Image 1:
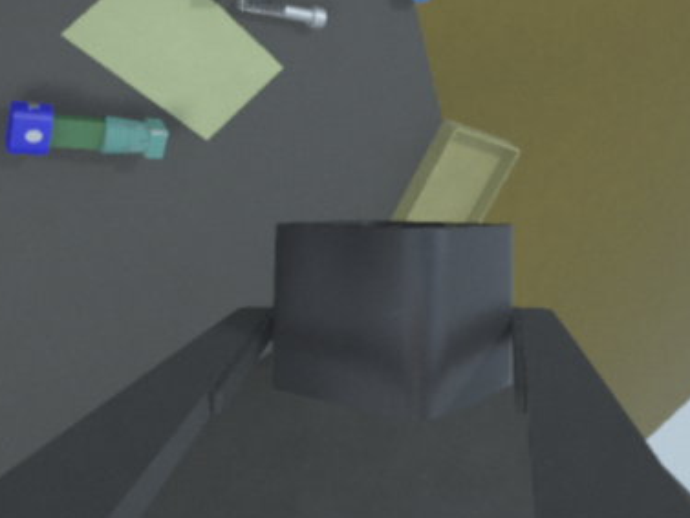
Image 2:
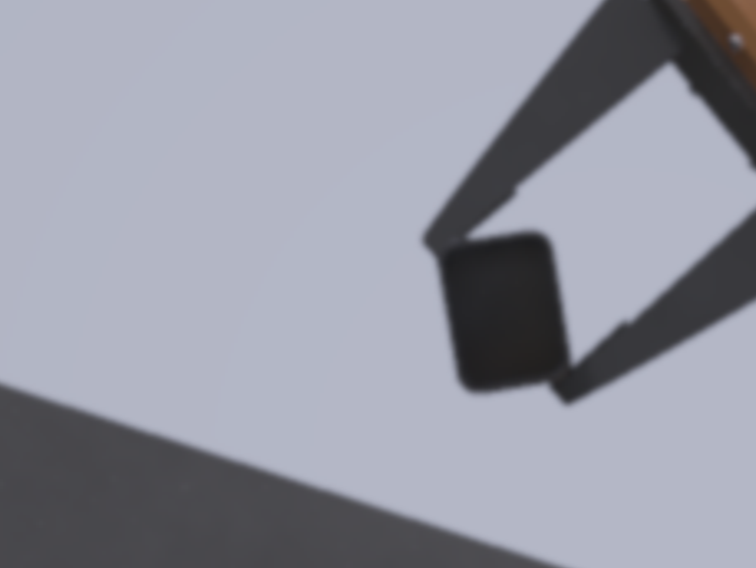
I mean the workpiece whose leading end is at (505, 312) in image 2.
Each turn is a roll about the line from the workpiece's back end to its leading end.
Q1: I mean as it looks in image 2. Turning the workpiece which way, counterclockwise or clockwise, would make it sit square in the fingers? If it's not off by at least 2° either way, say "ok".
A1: Counterclockwise
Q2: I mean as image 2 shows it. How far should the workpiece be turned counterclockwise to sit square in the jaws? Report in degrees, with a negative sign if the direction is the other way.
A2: 32
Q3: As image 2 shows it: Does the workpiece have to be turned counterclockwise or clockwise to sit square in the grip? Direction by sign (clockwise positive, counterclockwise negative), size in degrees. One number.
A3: -32
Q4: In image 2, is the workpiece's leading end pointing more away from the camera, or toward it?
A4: Toward
